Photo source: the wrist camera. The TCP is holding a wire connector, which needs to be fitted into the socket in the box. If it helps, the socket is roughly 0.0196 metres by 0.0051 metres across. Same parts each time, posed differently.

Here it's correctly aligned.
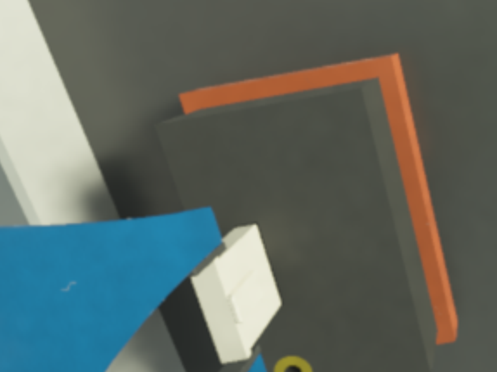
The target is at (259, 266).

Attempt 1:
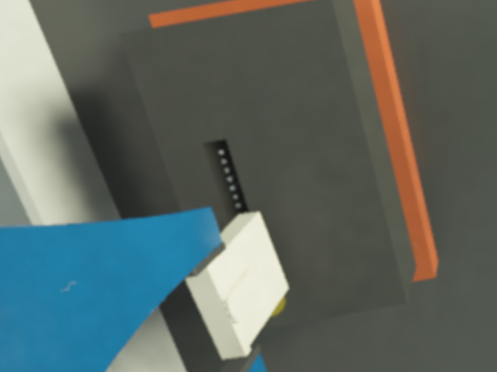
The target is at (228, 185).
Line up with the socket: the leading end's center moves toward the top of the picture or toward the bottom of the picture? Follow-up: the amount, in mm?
14.2 mm up
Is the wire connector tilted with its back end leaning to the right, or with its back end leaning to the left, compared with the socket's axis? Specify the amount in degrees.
6 degrees left
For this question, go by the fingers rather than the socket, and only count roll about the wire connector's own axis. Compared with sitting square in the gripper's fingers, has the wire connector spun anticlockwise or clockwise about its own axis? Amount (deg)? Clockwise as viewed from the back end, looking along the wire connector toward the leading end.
1 degree clockwise
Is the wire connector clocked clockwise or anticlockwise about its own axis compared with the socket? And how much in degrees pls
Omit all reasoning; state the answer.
0 degrees
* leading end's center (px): (264, 251)
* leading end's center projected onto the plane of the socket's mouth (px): (269, 246)

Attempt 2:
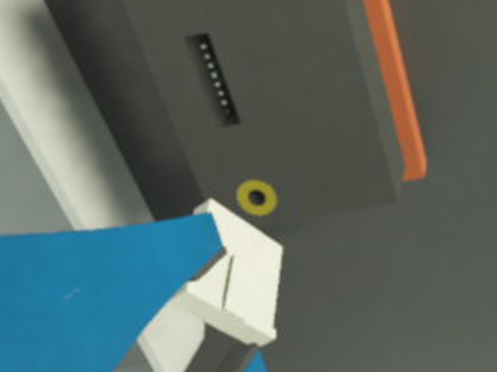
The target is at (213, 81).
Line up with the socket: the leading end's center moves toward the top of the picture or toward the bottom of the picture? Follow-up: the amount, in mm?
27.8 mm up
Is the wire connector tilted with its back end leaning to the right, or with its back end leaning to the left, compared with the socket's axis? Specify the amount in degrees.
4 degrees right
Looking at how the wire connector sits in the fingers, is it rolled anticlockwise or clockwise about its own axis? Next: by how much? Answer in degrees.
25 degrees anticlockwise
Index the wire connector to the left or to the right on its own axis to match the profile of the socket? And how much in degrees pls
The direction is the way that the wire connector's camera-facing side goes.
24 degrees right
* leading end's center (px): (240, 227)
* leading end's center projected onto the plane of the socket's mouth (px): (258, 201)

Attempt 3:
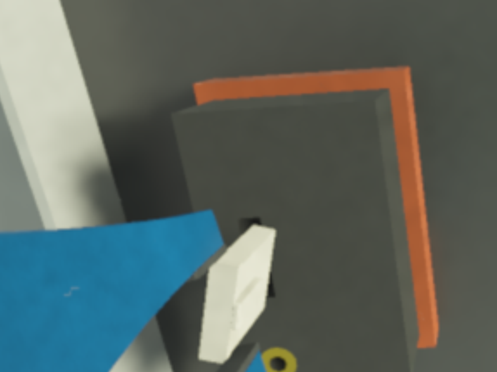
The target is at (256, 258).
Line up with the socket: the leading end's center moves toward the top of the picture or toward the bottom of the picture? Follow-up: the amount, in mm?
0.0 mm
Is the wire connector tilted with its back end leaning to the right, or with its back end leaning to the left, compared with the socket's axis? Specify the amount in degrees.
0 degrees
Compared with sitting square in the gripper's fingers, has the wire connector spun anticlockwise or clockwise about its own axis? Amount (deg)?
24 degrees clockwise
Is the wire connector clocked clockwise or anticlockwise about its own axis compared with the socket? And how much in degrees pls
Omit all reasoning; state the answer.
18 degrees clockwise
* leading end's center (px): (259, 267)
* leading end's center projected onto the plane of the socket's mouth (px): (266, 258)
